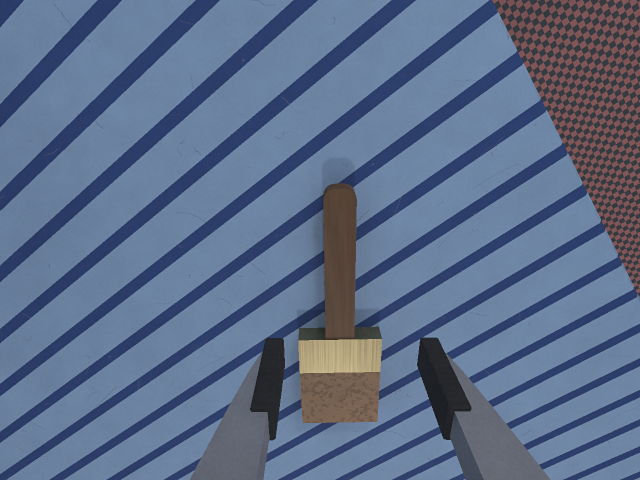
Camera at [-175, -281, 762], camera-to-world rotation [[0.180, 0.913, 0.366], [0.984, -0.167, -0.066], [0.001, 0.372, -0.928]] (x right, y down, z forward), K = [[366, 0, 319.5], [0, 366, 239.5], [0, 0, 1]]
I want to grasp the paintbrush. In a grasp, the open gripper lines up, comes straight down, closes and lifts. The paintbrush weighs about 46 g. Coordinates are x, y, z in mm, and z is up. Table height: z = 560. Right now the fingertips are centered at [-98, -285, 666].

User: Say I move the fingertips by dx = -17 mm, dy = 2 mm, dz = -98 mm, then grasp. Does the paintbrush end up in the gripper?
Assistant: Yes.

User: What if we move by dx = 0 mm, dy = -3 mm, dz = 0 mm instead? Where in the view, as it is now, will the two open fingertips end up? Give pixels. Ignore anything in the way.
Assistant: [276, 353] and [409, 352]

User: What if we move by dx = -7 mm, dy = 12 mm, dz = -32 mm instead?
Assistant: [317, 280] and [426, 279]

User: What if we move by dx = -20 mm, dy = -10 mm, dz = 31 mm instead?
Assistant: [211, 376] and [401, 375]

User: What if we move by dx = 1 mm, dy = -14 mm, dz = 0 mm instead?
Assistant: [243, 361] and [375, 361]

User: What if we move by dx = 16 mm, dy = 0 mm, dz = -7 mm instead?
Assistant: [295, 374] and [416, 374]

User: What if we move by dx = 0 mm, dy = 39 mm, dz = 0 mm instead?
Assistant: [407, 333] and [543, 333]

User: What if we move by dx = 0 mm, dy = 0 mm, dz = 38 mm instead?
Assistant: [269, 464] and [460, 464]
